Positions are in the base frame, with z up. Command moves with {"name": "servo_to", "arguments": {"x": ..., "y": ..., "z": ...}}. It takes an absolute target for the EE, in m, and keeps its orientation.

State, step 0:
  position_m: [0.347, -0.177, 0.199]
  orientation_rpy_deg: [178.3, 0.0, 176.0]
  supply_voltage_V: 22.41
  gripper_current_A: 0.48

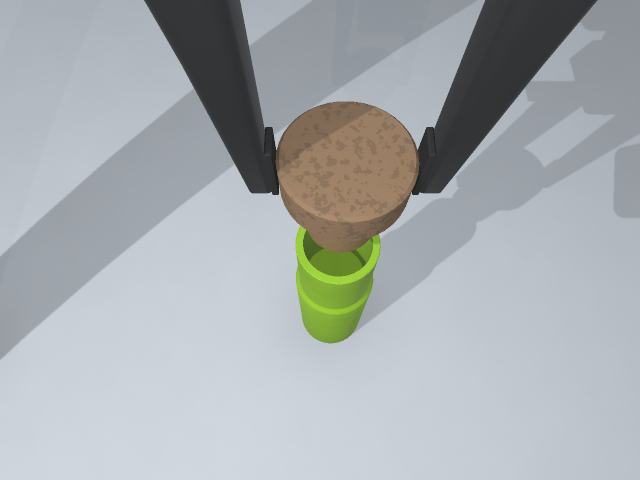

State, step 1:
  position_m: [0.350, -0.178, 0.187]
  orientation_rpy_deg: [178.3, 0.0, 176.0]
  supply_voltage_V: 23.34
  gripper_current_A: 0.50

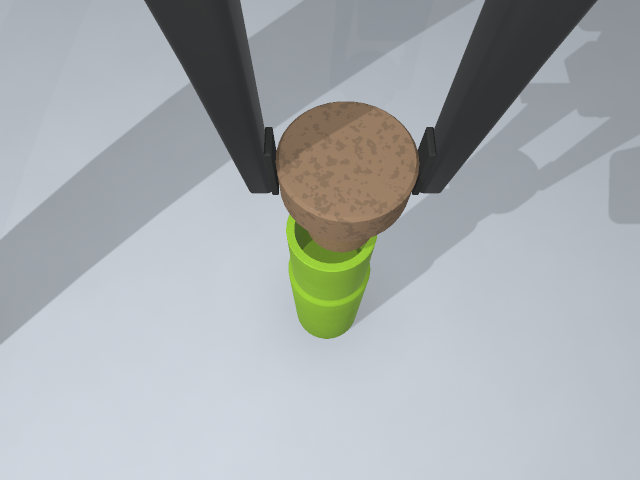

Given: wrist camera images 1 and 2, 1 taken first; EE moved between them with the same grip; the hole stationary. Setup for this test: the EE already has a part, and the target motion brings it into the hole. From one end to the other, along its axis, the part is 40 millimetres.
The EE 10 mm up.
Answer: {"name": "servo_to", "arguments": {"x": 0.350, "y": -0.178, "z": 0.197}}
